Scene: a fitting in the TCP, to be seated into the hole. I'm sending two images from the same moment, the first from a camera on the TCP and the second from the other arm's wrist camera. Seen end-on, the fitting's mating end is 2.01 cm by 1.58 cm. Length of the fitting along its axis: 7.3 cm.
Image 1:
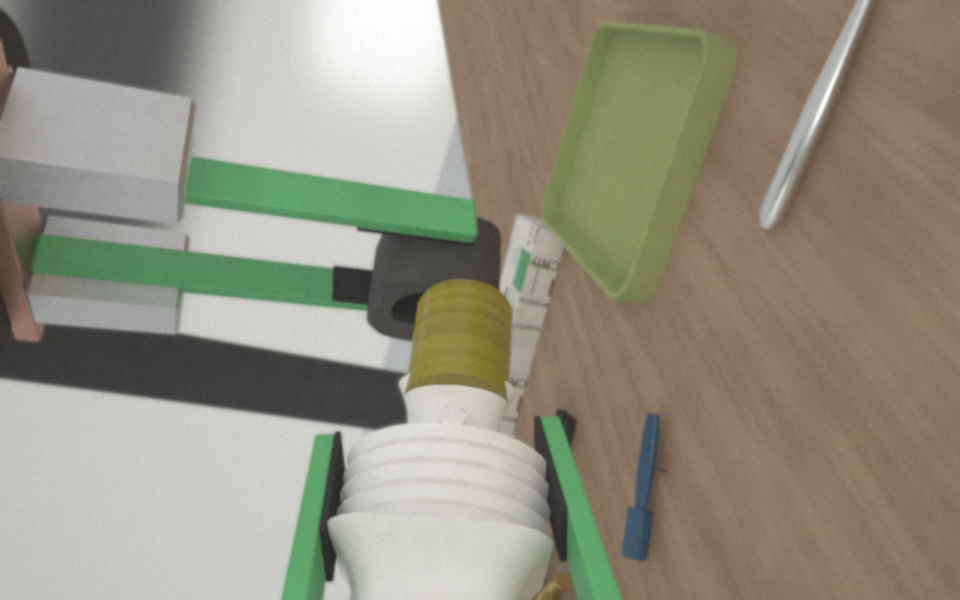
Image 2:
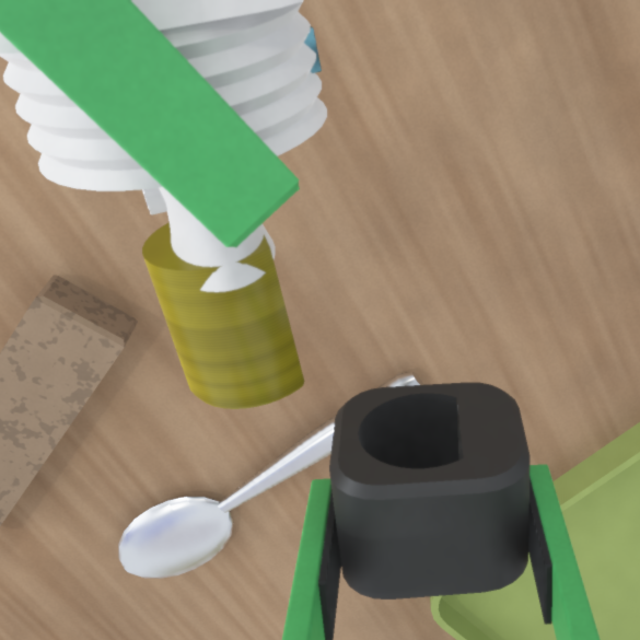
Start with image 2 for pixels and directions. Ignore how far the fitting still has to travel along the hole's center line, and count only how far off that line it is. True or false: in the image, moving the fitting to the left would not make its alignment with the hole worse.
False
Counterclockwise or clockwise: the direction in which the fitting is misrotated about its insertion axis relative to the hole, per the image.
counterclockwise
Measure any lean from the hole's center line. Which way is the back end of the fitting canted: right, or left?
It's canted left.
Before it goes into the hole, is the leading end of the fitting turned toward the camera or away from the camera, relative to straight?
away
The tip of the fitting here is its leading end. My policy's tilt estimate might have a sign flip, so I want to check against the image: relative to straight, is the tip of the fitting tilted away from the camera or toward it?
The tip is tilted away from the camera.
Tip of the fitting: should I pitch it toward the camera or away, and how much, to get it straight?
Toward, 3°
